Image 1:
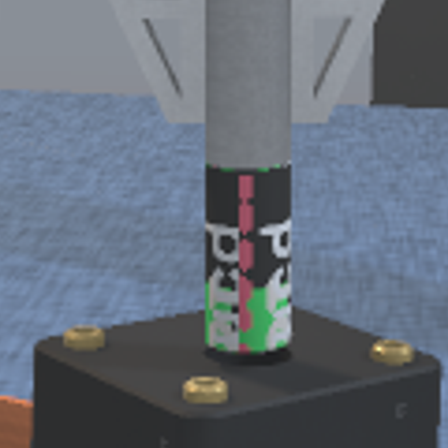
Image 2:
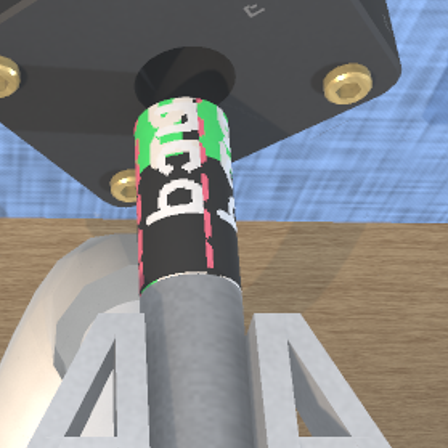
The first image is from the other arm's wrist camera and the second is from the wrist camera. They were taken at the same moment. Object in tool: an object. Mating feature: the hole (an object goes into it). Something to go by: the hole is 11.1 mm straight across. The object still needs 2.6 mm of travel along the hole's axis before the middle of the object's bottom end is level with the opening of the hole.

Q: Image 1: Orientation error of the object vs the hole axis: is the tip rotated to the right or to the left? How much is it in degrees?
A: Right, 2°
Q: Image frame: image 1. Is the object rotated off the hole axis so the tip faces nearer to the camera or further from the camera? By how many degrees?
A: 0°
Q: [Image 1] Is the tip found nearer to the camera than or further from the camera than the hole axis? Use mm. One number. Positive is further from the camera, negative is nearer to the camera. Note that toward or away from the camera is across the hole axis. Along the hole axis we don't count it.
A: -4.1
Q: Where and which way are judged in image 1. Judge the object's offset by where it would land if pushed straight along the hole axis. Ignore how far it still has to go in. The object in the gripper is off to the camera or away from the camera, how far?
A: To the camera, 4.1 mm.
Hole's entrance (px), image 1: [248, 353]
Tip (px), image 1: [247, 342]
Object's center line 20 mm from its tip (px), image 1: [247, 178]
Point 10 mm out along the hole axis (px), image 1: [251, 273]
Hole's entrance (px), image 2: [184, 83]
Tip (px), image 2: [180, 126]
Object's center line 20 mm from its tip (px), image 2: [189, 280]
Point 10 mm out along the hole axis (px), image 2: [193, 156]
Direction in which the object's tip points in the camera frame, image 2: [0.00, -0.91, 0.42]
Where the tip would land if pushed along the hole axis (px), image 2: [178, 108]
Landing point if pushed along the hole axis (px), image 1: [246, 363]
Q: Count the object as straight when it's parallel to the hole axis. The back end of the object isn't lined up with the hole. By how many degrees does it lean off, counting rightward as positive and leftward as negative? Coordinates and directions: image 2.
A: -2°
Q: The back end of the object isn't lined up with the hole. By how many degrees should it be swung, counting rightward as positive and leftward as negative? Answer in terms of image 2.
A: +2°
